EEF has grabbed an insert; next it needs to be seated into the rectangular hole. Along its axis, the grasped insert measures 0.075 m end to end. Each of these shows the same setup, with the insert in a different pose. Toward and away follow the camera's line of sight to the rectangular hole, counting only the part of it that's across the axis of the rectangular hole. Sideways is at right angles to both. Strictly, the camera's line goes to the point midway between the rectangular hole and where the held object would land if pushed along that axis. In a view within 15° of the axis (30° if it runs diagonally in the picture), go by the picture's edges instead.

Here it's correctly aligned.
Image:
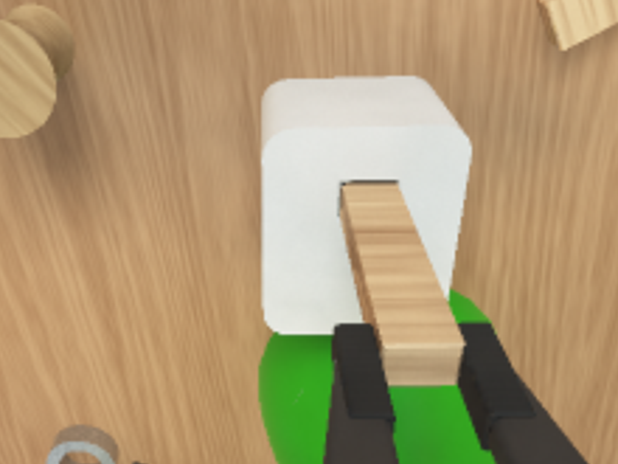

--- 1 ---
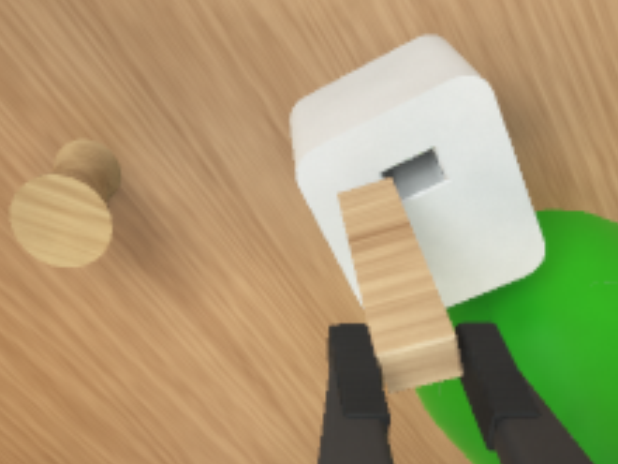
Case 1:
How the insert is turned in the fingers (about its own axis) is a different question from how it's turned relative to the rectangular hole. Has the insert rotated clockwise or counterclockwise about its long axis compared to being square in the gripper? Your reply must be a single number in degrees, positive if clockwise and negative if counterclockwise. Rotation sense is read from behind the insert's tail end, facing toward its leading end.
-17
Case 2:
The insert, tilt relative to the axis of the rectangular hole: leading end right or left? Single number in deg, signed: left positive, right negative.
0
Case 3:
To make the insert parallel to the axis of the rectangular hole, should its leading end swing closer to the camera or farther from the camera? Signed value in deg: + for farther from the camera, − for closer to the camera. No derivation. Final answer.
0
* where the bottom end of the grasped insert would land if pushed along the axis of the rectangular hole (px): (365, 194)
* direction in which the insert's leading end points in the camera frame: [0.03, -0.56, 0.83]

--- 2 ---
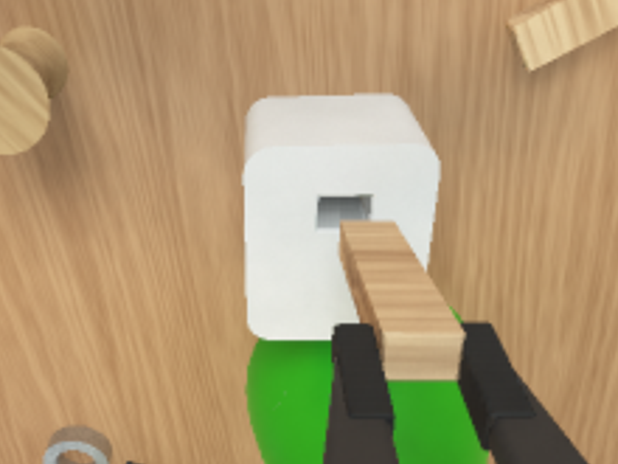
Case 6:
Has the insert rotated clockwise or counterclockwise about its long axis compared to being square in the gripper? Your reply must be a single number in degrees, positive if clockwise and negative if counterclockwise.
1
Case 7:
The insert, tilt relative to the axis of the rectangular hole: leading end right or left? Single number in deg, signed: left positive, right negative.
3
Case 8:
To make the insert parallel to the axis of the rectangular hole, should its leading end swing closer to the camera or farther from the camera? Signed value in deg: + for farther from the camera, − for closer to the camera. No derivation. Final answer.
-9
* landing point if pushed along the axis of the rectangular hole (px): (361, 223)
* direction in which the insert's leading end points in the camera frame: [0.04, -0.41, 0.91]

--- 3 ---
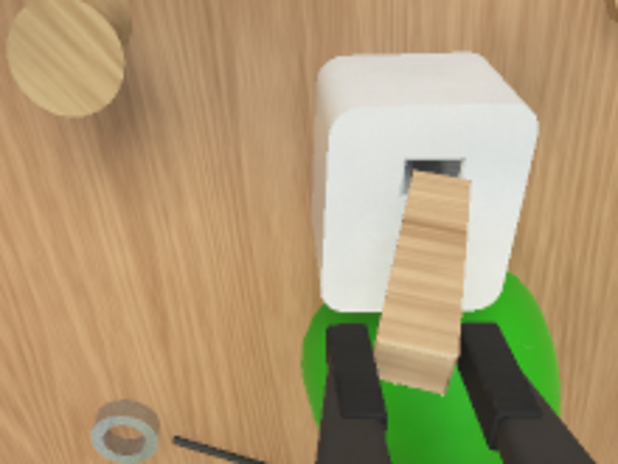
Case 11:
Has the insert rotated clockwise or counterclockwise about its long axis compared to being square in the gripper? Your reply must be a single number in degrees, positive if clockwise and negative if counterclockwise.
5
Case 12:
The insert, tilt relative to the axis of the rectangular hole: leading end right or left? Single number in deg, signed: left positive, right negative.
-14
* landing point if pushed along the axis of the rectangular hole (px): (432, 179)
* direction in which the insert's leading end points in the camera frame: [0.29, -0.59, 0.76]

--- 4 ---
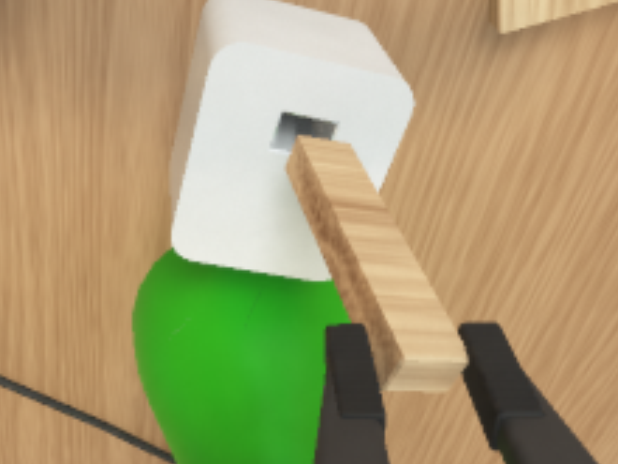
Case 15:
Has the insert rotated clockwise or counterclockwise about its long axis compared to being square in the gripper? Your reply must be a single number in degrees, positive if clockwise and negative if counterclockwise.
19
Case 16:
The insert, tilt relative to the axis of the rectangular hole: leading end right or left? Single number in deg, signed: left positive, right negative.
4
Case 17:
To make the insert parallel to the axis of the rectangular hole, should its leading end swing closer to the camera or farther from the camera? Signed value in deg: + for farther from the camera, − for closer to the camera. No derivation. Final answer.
10
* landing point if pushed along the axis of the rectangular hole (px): (311, 140)
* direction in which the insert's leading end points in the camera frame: [-0.20, -0.72, 0.67]

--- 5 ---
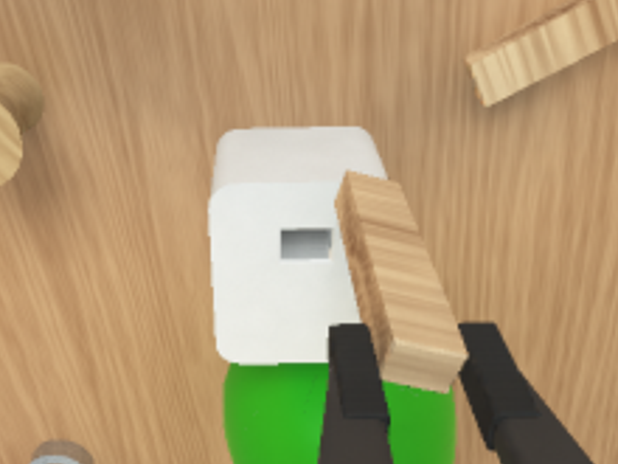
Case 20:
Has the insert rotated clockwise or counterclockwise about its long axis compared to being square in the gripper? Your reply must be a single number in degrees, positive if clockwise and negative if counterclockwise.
16
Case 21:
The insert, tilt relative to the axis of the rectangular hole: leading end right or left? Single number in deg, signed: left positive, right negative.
0
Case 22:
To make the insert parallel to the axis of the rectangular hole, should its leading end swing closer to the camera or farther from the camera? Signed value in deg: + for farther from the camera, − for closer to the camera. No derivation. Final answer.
2
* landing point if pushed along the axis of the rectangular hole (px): (360, 176)
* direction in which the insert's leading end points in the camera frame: [0.01, -0.59, 0.80]
